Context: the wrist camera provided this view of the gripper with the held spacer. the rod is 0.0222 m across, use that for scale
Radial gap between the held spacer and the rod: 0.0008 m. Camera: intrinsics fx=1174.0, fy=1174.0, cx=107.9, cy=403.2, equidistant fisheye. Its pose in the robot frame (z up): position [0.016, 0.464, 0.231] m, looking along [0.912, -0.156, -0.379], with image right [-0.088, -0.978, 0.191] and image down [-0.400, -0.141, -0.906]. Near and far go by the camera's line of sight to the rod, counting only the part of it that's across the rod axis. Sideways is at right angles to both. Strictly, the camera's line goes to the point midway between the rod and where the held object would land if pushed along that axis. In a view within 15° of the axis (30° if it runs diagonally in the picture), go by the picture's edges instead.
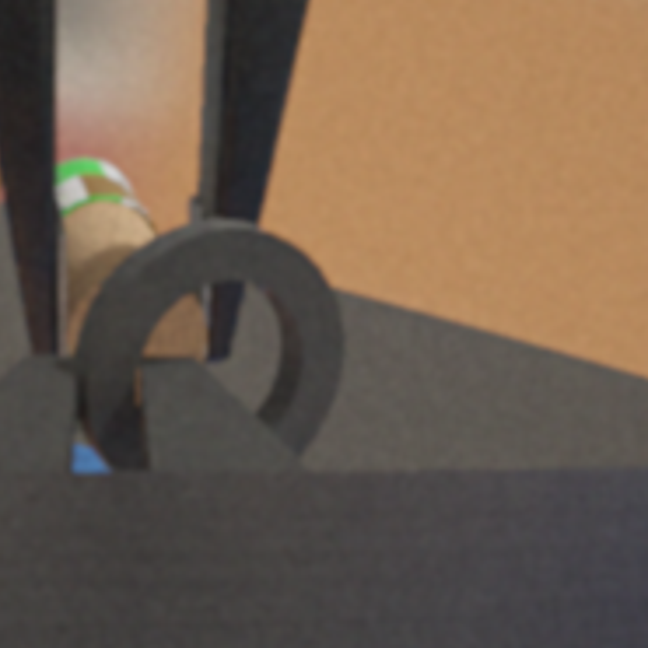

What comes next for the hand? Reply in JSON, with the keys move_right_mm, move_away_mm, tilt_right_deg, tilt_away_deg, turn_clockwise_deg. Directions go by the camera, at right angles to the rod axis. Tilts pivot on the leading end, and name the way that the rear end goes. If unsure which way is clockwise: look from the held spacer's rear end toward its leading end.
{"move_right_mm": -6.9, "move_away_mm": 5.7, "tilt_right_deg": -17, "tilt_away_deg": -8, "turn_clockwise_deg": 0}

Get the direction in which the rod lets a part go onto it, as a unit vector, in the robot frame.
[1.00, 0.00, -0.06]

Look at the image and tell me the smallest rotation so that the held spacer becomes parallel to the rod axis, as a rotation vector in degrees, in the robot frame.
[-1, -3, -18]

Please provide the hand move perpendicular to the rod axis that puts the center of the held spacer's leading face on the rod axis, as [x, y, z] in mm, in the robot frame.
[-0.5, 2.3, -8.7]

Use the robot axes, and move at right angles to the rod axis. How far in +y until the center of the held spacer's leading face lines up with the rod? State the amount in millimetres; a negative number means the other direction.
2.3
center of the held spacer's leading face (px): [202, 360]
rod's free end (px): [138, 338]
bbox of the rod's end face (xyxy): [68, 271, 206, 403]
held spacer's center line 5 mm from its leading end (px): [221, 372]
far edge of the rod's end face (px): [166, 396]
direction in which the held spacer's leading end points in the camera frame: [-0.41, -0.32, 0.85]
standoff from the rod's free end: 35.7 mm
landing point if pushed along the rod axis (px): [162, 288]
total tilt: 18.7°
